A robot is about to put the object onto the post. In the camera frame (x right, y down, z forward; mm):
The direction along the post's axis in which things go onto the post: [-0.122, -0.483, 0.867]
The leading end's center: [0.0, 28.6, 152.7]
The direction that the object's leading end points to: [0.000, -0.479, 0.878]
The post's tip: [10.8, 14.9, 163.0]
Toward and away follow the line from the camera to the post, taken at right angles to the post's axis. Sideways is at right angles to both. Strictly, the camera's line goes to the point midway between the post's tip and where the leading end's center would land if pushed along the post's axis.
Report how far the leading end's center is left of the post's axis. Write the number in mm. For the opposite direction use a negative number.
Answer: 13.8
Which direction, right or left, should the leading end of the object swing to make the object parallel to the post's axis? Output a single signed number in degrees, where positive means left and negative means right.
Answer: 7
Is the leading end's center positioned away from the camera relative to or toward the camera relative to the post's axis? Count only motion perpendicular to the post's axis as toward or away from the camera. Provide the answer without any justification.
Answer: away
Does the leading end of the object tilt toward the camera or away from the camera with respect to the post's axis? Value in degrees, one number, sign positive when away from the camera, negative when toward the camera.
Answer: 2
